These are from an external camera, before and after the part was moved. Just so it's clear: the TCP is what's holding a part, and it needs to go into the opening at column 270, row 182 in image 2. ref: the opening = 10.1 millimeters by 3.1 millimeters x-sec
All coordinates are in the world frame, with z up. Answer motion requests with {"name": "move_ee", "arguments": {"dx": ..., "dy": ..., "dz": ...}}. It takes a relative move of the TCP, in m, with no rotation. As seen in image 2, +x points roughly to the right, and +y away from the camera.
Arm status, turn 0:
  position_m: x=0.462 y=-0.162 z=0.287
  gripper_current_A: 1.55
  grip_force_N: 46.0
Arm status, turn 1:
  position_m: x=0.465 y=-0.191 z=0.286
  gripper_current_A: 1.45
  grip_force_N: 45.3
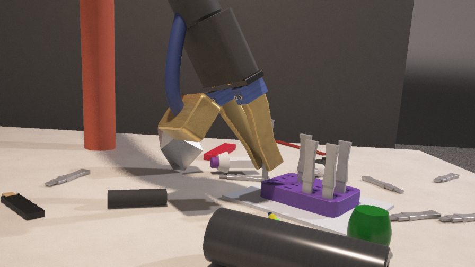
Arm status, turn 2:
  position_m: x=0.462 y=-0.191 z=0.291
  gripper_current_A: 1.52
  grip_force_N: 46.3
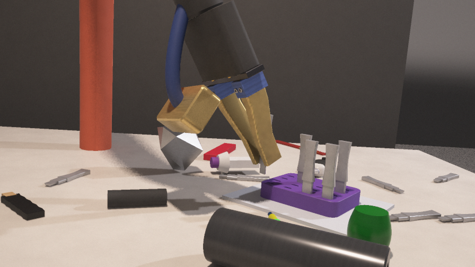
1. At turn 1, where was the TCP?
x=0.465 y=-0.191 z=0.286
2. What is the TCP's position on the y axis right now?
-0.191
